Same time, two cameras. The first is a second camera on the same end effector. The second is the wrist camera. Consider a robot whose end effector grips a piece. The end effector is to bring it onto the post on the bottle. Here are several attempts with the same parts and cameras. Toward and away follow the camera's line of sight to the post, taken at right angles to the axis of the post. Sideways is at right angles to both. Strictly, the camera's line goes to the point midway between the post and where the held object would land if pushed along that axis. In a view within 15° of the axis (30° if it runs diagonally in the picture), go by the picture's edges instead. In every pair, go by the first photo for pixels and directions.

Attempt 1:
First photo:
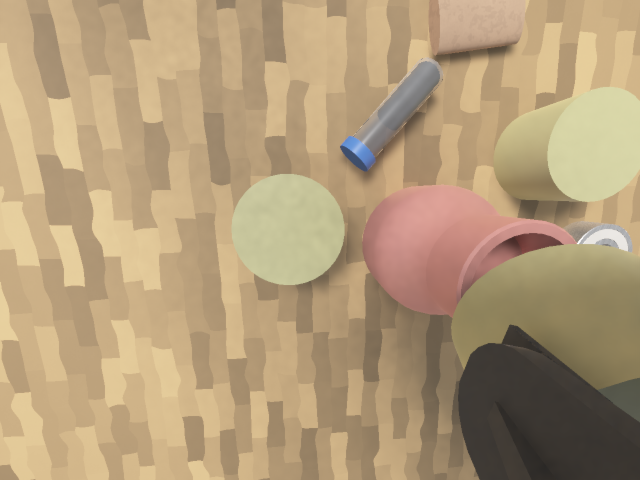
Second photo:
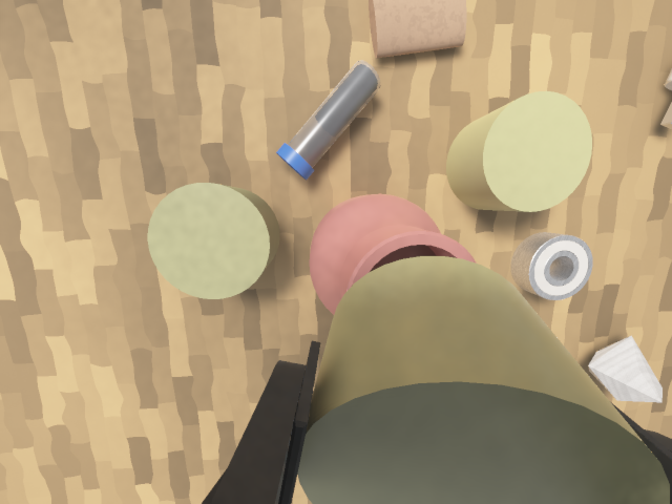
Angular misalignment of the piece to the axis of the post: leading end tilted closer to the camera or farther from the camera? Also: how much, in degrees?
farther, 6.2 deg
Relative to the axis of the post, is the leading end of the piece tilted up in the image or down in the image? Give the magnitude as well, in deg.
up, 18.8 deg

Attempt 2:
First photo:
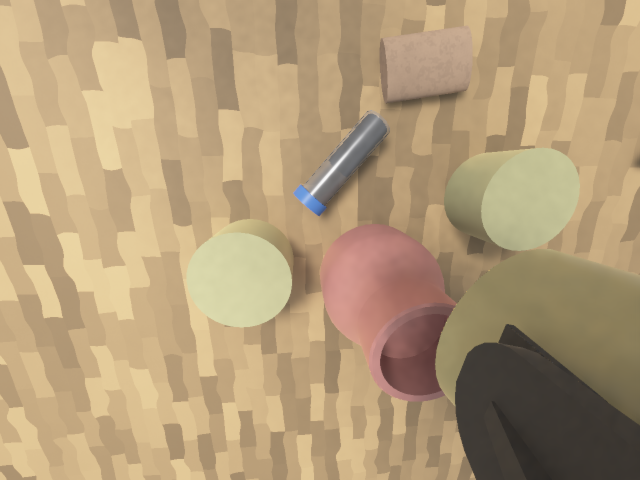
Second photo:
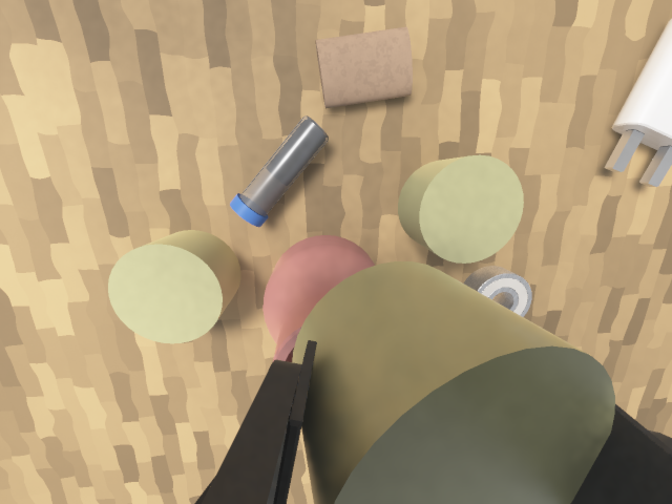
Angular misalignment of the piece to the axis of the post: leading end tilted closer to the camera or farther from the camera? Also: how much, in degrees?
closer, 8.9 deg
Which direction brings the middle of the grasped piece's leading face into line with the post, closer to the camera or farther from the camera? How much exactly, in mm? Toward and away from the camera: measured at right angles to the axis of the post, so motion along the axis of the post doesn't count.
farther, 6 mm
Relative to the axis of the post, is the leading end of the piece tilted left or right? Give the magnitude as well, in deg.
left, 6.8 deg

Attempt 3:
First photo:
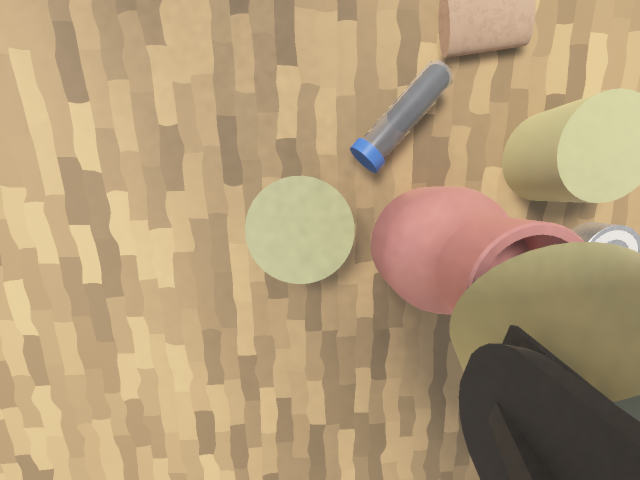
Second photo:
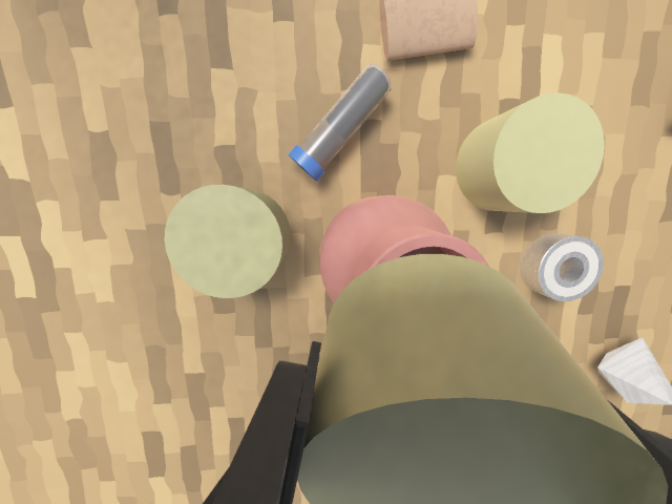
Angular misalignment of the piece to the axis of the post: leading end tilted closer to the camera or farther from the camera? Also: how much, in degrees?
farther, 1.9 deg
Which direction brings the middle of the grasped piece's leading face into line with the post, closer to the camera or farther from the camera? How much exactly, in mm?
farther, 3 mm
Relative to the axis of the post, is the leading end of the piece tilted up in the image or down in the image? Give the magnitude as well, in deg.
up, 20.1 deg

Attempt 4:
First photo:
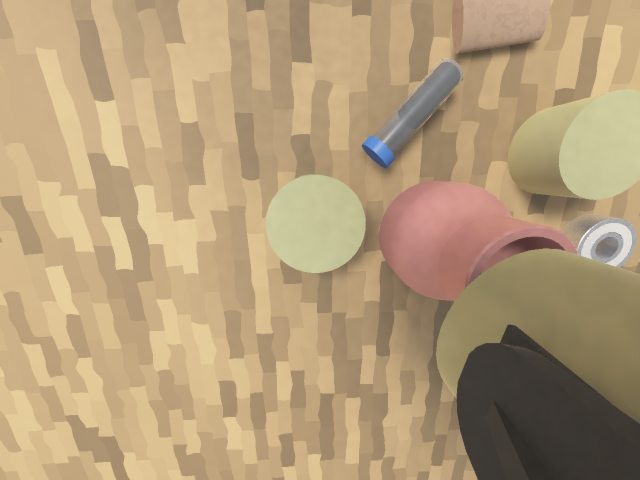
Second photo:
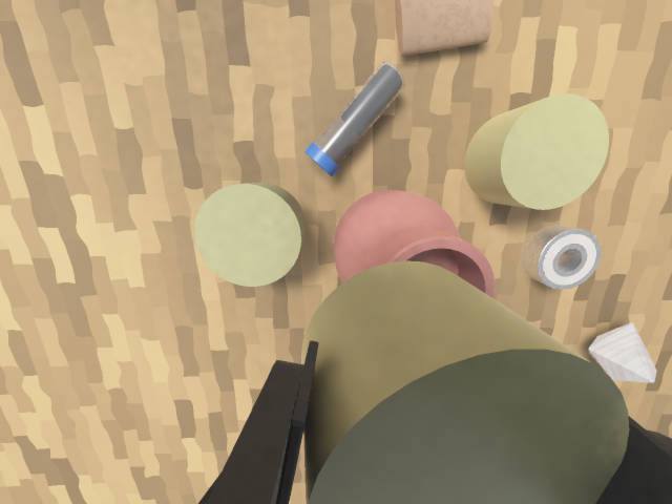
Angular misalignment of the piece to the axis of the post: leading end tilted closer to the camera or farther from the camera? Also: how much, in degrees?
closer, 5.9 deg
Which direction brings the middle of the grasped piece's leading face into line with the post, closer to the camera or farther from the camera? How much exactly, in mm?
farther, 12 mm
